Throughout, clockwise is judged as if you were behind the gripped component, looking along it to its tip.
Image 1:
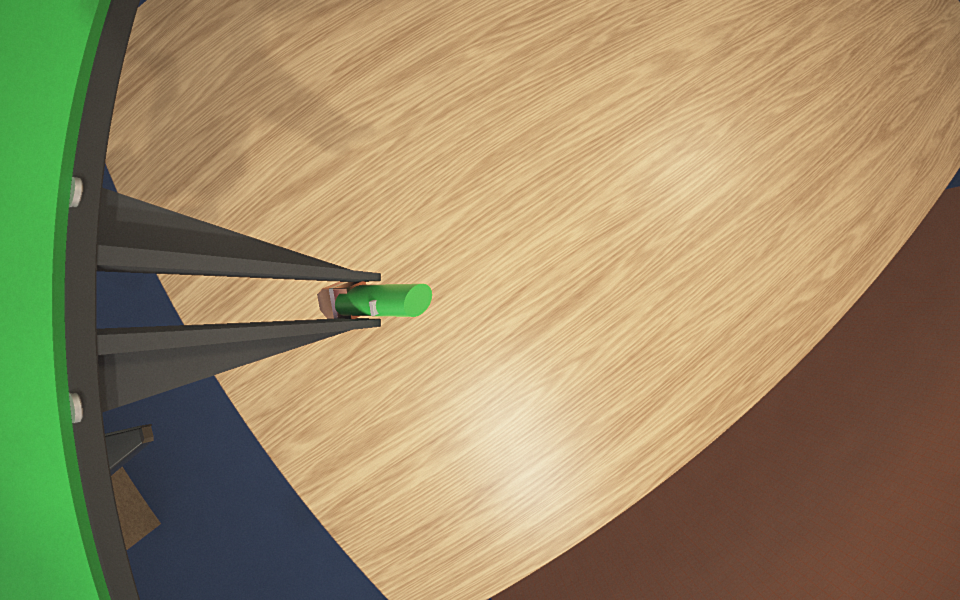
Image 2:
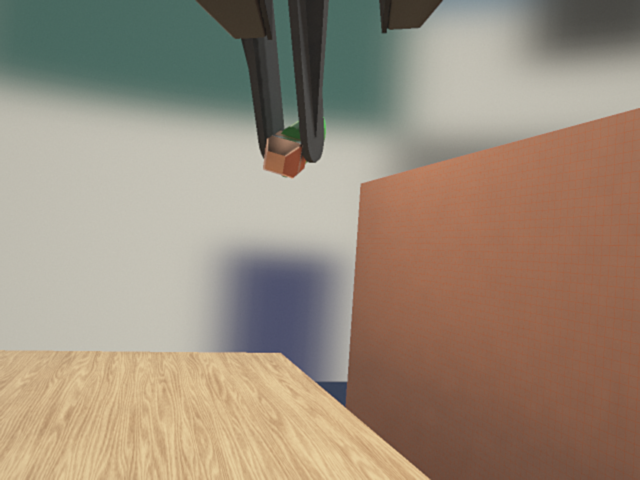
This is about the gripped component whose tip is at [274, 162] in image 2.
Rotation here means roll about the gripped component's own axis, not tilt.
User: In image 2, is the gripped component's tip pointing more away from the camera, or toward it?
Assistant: Toward
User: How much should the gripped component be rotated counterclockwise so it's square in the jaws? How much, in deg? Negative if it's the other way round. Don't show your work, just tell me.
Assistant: -15
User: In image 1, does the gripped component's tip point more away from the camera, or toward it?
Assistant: Away
